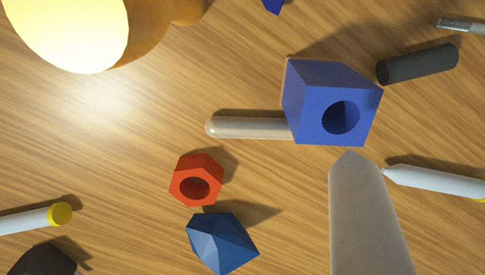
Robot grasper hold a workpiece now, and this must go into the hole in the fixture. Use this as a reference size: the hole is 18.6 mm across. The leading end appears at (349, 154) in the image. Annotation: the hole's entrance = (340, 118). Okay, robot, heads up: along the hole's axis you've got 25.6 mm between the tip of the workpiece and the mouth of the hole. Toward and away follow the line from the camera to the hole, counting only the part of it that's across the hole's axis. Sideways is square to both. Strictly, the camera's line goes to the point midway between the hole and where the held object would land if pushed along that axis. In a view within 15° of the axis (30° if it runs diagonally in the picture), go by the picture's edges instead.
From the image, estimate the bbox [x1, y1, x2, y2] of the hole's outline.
[321, 100, 360, 134]

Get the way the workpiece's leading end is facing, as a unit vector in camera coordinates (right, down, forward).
[0.28, -0.46, 0.84]

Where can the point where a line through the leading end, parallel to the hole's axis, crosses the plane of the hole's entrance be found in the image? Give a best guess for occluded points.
(329, 125)

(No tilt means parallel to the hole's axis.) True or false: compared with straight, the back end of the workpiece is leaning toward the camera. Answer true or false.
true

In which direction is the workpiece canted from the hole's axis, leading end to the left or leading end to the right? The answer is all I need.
right
